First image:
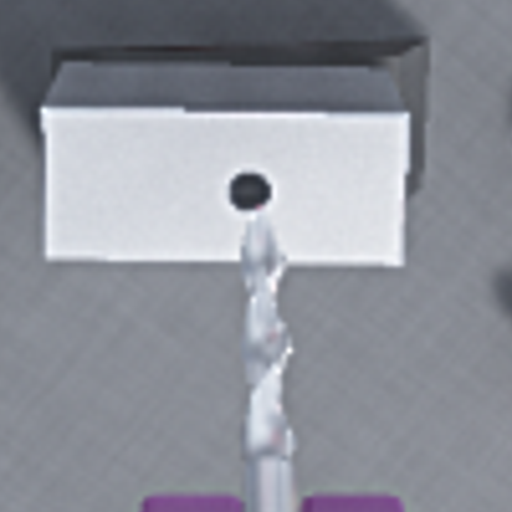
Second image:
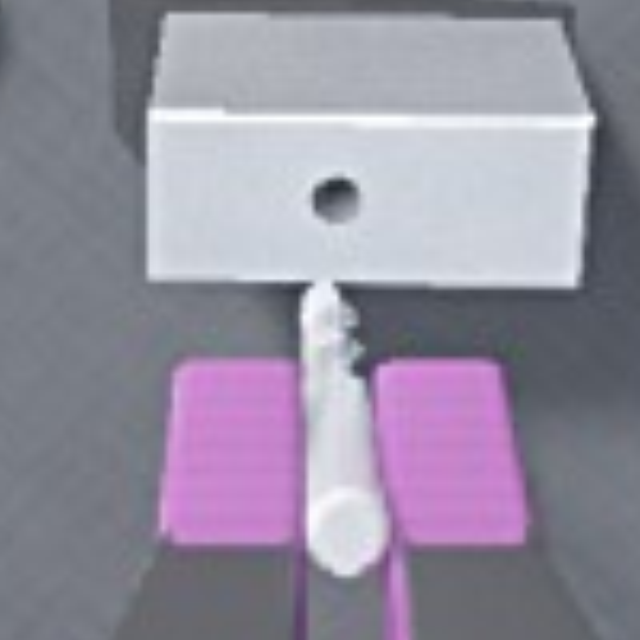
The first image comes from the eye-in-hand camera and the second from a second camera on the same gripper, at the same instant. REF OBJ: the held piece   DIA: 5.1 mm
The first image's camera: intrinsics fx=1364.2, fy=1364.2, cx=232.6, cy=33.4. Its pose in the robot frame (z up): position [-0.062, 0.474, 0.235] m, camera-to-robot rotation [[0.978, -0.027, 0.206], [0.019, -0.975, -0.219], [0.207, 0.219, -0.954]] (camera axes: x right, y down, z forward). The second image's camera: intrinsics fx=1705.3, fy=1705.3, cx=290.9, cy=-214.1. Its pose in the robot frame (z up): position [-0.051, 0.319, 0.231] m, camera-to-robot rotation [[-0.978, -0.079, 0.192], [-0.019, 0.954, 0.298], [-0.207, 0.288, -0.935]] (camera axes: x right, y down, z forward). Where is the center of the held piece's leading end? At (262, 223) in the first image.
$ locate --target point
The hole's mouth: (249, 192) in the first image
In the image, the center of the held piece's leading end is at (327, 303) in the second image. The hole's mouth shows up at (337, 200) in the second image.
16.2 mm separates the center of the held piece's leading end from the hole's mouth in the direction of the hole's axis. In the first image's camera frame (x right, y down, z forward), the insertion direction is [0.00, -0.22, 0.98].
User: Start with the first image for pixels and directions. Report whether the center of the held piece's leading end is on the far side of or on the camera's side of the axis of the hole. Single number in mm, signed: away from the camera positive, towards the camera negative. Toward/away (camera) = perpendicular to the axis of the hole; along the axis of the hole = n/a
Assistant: -1.7
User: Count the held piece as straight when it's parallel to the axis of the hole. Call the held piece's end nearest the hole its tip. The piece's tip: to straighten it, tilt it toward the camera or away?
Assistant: Away, by 22°.
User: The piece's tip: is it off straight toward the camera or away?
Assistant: Toward, by 22°.
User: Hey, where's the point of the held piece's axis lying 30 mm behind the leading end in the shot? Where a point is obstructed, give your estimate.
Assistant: (268, 430)
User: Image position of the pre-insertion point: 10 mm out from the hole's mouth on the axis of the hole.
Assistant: (250, 219)
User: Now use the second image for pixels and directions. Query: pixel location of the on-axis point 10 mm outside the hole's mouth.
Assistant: (339, 252)
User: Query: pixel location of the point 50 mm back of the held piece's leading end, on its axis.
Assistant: (342, 465)
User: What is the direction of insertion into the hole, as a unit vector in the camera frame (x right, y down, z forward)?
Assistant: [0.00, -0.30, 0.95]
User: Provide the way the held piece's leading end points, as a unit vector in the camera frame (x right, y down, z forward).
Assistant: [0.00, 0.08, 1.00]
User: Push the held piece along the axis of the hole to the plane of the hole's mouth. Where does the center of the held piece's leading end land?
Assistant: (324, 215)
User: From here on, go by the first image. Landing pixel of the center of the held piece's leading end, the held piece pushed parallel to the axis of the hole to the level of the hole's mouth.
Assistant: (259, 179)
